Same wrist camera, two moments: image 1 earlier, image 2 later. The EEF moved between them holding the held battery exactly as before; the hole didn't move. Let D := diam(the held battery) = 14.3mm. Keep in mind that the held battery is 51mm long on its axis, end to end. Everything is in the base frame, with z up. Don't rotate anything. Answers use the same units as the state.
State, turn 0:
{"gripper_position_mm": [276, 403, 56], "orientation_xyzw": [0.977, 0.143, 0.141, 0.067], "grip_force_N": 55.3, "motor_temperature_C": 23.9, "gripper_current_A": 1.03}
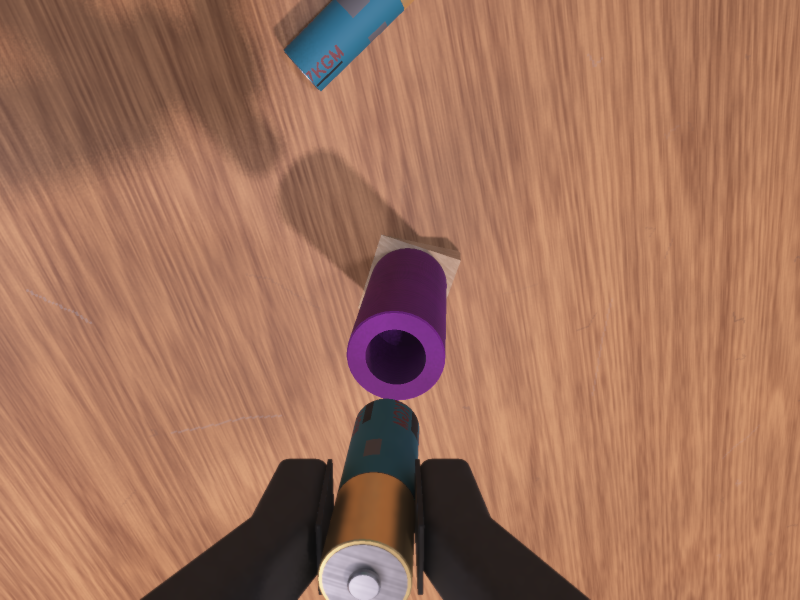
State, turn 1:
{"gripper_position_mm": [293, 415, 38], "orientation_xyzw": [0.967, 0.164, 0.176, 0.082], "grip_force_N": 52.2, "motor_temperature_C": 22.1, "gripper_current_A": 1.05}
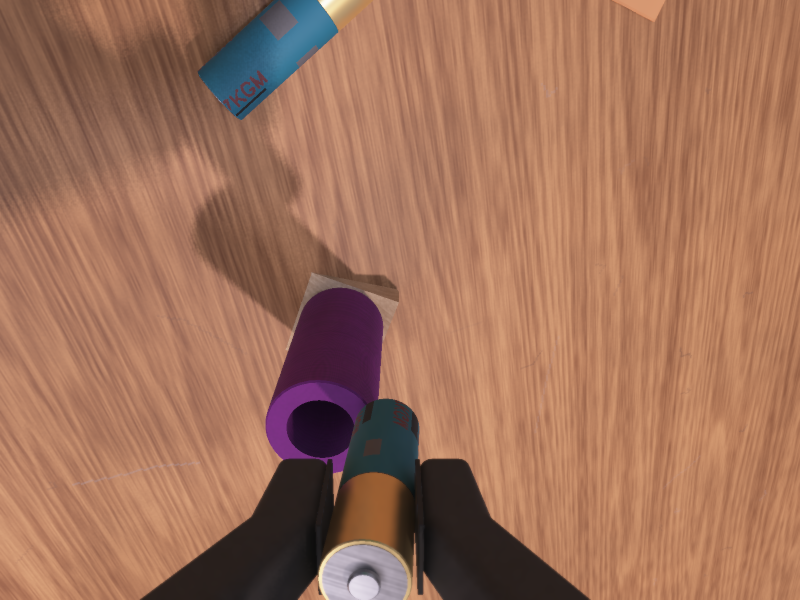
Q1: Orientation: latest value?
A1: [0.967, 0.164, 0.176, 0.082]
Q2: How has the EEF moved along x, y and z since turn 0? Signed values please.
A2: [17, 12, -18]
